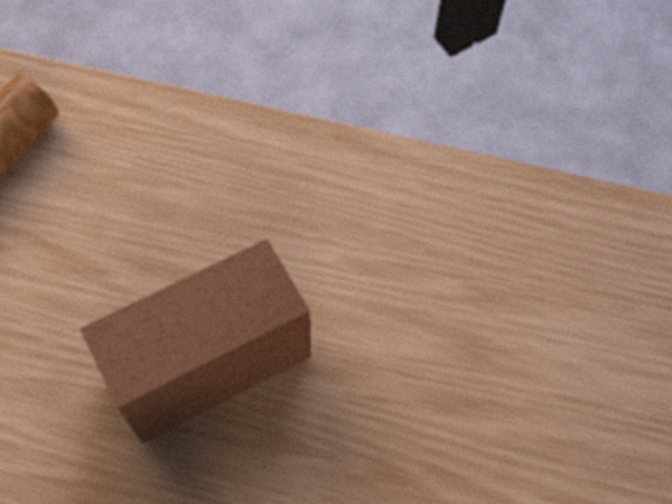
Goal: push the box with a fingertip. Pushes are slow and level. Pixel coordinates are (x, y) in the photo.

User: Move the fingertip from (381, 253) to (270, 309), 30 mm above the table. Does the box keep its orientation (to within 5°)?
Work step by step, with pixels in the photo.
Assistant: In the photo, it goes mostly left.
The center of mass is at (202, 343).
The push's line passes through the center of mass.
Pushing left, through the center of mass, slides it with almost no turn.
Answer: Yes
